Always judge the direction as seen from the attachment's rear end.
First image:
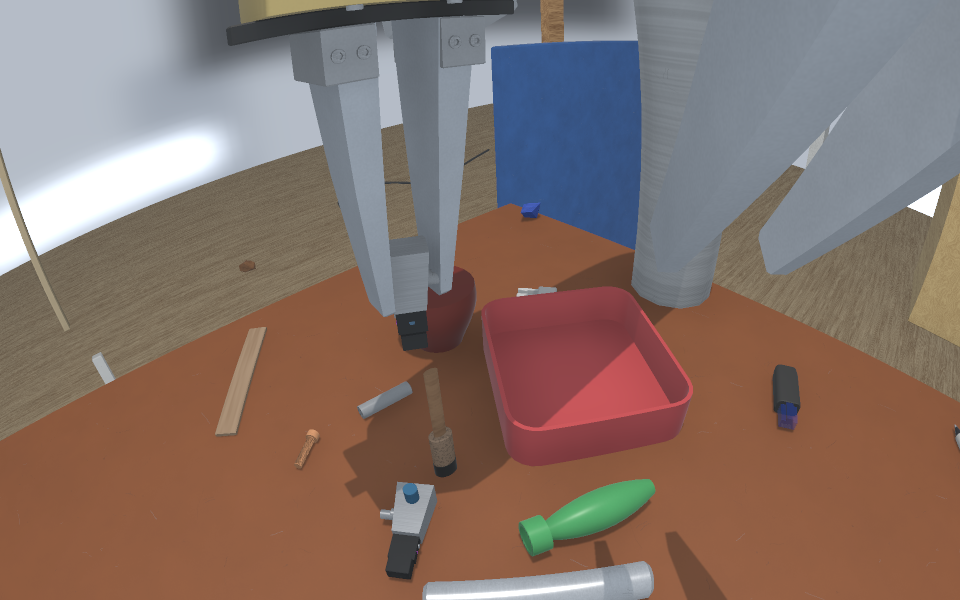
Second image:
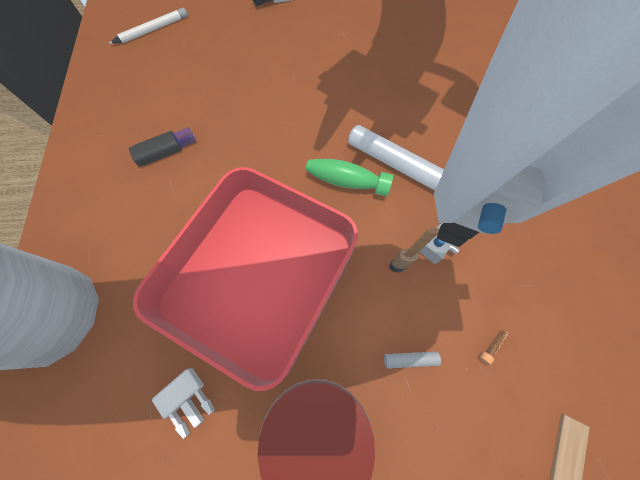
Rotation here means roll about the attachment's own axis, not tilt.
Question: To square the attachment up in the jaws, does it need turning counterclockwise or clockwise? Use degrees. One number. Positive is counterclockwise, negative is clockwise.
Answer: 24
